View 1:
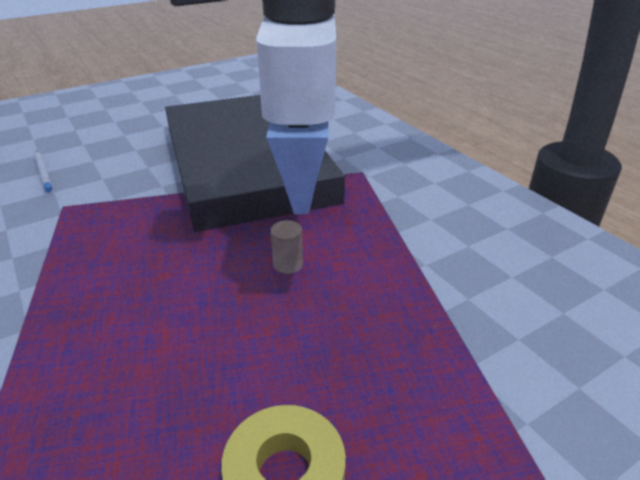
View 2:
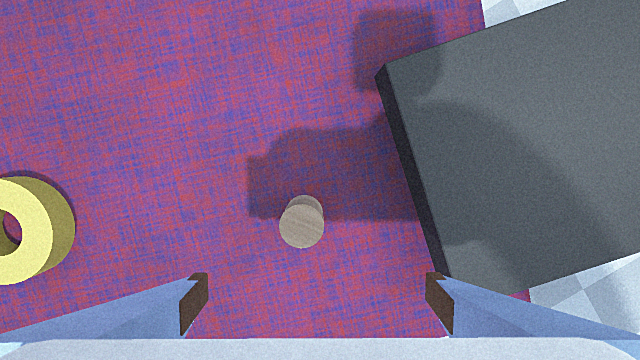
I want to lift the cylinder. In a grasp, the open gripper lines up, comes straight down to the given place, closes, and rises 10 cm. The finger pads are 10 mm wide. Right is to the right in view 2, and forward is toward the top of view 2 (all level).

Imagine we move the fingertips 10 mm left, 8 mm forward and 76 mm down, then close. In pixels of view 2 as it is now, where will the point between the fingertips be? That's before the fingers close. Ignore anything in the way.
[303, 227]

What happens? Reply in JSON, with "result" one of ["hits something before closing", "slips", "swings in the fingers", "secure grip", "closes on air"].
{"result": "secure grip"}

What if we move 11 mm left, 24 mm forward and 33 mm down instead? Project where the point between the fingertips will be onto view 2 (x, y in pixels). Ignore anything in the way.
[298, 217]

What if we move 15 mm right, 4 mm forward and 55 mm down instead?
[340, 241]

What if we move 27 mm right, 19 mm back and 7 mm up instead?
[377, 334]

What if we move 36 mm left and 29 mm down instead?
[250, 263]

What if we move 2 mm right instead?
[321, 286]

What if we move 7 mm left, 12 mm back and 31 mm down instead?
[304, 282]
